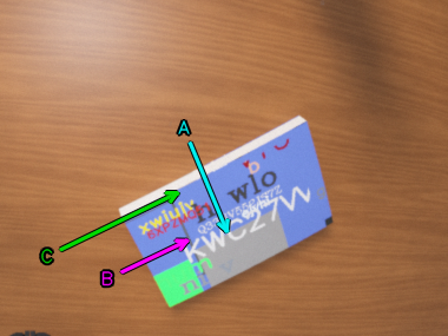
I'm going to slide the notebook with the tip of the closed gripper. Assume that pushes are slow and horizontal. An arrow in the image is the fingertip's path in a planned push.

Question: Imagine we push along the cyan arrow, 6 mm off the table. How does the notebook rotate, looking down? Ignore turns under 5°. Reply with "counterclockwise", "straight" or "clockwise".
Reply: counterclockwise
